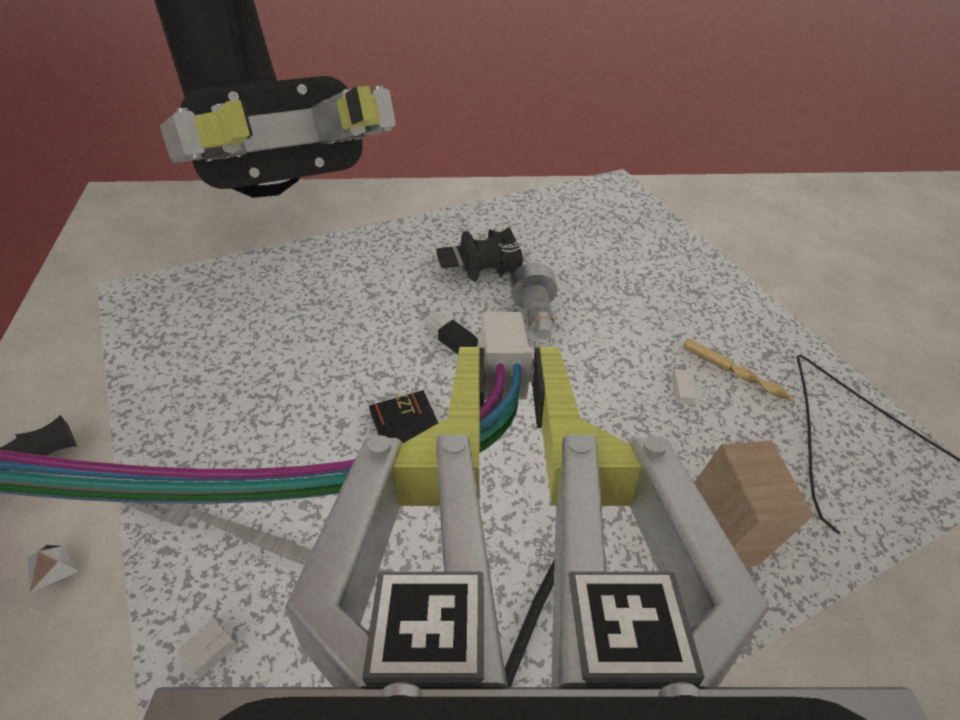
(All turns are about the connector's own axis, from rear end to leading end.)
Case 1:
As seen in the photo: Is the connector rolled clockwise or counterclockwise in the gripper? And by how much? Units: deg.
2 deg clockwise

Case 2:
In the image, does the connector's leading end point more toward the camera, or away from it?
away

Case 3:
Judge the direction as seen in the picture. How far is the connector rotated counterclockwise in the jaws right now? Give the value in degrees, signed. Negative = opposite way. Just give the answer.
-2
